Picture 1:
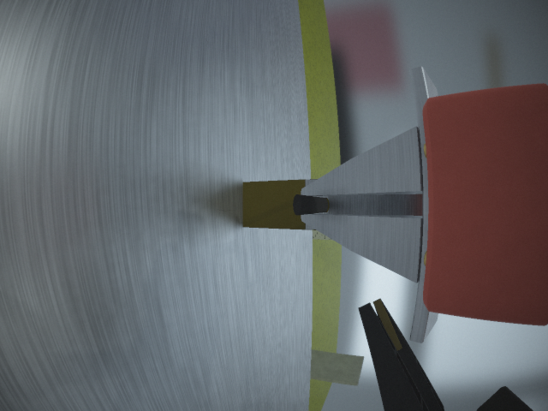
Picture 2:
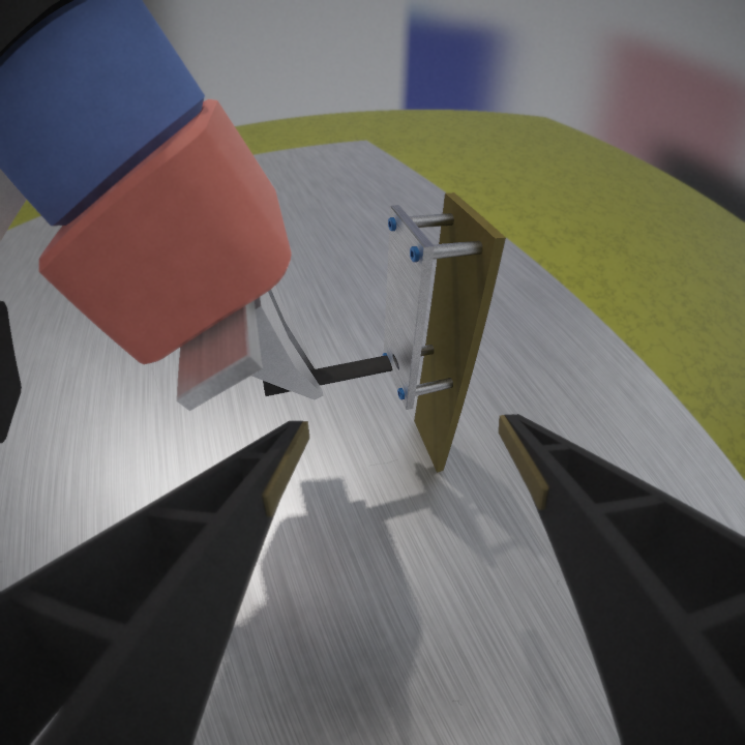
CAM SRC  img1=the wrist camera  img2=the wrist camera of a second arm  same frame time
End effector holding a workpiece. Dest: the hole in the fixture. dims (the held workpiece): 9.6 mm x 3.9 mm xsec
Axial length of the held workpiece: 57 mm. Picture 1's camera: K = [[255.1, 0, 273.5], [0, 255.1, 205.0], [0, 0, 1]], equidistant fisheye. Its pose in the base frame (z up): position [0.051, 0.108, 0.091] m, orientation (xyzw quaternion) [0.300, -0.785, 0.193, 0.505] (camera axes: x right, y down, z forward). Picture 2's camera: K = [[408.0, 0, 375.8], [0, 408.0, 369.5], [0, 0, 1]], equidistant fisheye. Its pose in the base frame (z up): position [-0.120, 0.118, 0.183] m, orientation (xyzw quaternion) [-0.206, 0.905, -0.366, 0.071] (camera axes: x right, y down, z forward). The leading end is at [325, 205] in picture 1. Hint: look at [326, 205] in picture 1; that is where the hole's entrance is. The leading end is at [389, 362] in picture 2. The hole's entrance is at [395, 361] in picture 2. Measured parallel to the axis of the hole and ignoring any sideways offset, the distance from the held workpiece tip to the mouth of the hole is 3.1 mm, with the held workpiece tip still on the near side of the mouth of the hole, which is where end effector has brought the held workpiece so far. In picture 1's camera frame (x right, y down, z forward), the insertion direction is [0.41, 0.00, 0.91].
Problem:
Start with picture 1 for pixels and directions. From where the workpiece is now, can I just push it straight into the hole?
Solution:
Yes. It's lined up and straight, so push it straight in.
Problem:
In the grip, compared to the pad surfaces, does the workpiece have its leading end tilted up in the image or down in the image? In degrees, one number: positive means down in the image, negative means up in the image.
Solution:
0
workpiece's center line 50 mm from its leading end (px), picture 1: [301, 204]
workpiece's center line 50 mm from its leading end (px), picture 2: [279, 384]
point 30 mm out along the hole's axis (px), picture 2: [331, 374]
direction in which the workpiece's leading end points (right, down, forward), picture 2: [0.96, -0.19, 0.21]
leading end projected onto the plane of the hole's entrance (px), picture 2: [395, 361]
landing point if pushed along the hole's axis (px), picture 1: [326, 205]
